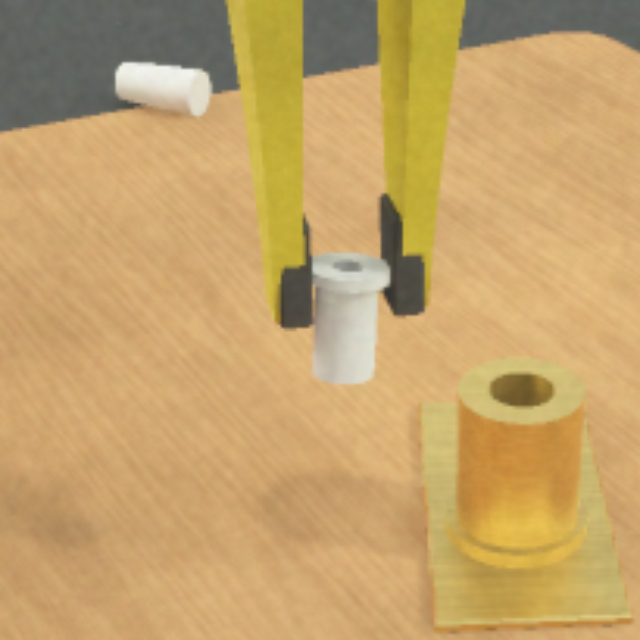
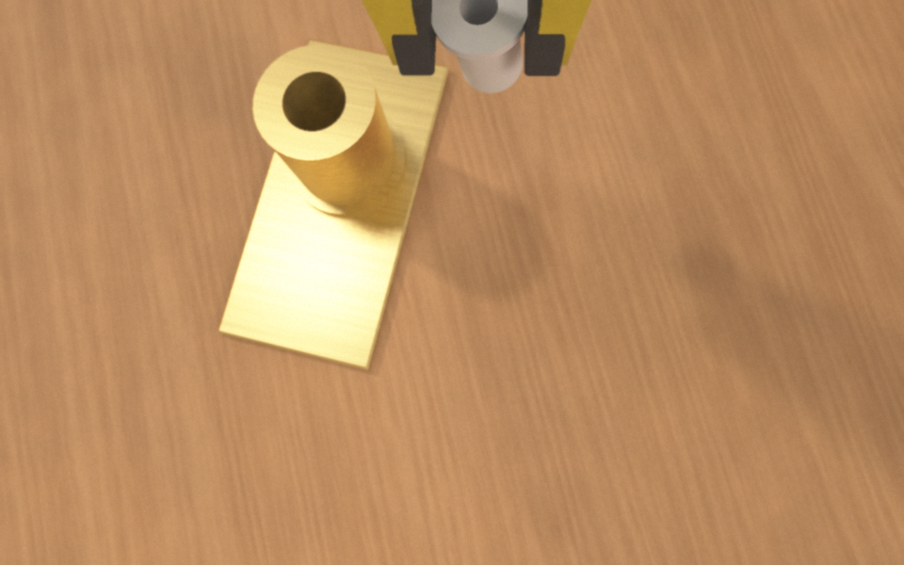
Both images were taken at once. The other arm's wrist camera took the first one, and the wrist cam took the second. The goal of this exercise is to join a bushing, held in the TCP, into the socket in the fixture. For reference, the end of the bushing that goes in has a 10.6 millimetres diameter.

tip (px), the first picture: (342, 372)
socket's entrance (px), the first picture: (521, 389)
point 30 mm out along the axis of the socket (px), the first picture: (527, 243)
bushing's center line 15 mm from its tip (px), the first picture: (347, 291)
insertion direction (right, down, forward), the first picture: [-0.06, 0.85, 0.52]
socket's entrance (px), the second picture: (313, 101)
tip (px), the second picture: (492, 63)
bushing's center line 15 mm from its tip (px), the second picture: (482, 21)
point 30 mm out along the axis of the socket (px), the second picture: (258, 5)
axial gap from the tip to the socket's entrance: 9.9 mm
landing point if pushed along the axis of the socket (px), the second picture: (491, 90)
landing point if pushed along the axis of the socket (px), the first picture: (344, 420)
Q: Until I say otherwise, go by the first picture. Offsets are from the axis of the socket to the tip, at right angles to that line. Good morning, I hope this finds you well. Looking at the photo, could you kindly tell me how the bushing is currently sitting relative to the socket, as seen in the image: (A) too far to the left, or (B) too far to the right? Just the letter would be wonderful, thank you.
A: A
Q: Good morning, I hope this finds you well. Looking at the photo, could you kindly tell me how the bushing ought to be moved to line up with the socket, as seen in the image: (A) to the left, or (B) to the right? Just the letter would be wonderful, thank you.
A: B
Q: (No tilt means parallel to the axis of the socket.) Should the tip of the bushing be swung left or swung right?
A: It should be swung right.
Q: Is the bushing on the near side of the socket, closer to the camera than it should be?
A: Yes
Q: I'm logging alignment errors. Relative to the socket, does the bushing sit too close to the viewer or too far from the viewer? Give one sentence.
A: It sits too close to the viewer.
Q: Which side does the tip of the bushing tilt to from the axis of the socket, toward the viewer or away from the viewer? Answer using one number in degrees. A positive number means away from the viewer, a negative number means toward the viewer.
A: -7
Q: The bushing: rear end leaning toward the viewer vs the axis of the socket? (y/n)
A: no
